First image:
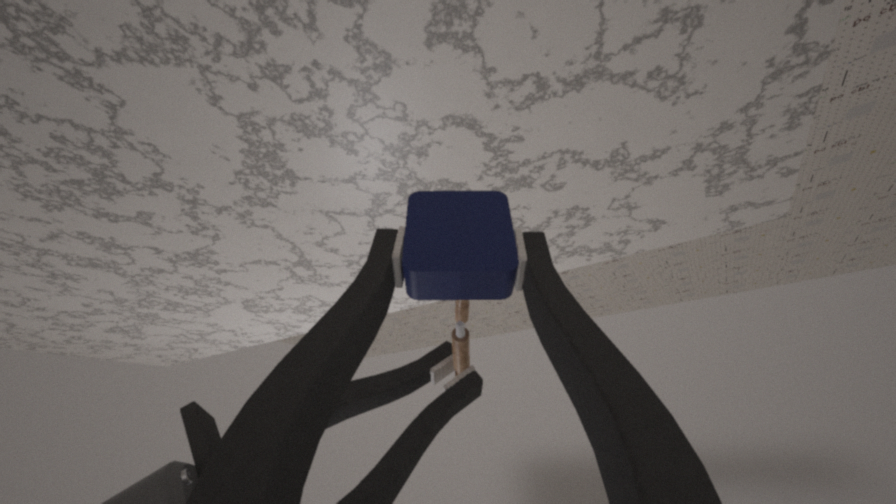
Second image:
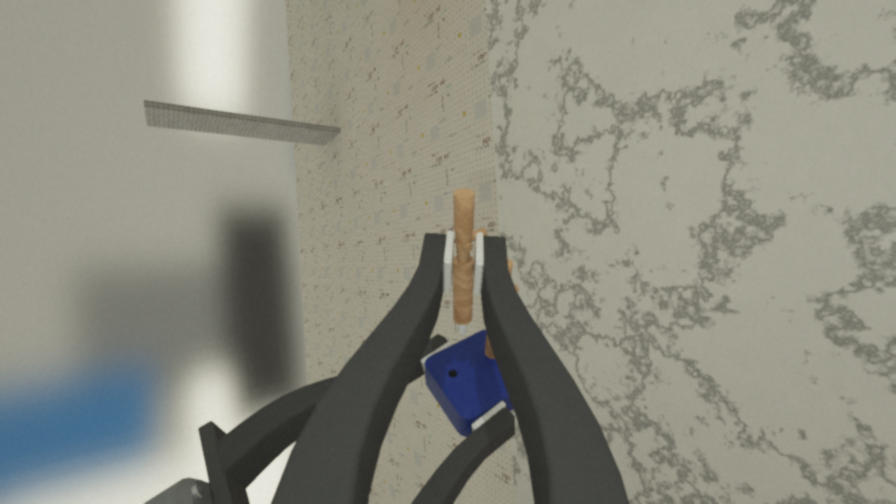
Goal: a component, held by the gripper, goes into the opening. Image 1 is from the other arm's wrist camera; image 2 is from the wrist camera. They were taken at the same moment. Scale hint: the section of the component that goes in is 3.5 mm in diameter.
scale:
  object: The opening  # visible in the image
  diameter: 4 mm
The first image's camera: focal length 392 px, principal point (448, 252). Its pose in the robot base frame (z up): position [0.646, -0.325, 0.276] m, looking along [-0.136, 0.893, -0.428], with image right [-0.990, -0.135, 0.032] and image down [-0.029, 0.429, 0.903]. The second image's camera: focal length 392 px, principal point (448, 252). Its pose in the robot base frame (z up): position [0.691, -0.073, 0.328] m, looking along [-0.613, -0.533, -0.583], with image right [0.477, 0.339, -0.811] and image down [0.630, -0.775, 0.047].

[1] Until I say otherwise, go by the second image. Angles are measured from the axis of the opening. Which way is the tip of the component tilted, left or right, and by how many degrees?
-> Right, 2 degrees
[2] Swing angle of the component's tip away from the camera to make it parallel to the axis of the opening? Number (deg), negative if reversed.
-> 2
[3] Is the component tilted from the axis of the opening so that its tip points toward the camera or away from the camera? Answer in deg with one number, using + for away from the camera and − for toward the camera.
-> -2
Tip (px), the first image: (460, 323)
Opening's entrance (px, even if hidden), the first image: (468, 284)
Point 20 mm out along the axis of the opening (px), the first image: (466, 318)
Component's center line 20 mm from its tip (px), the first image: (461, 349)
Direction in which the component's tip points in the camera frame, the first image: [-0.05, -0.69, -0.73]
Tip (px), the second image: (462, 332)
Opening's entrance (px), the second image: (452, 373)
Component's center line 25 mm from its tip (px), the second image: (463, 282)
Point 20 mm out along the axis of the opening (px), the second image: (454, 343)
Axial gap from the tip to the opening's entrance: 27.4 mm
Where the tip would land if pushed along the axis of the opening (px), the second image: (460, 374)
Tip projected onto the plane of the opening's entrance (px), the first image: (461, 279)
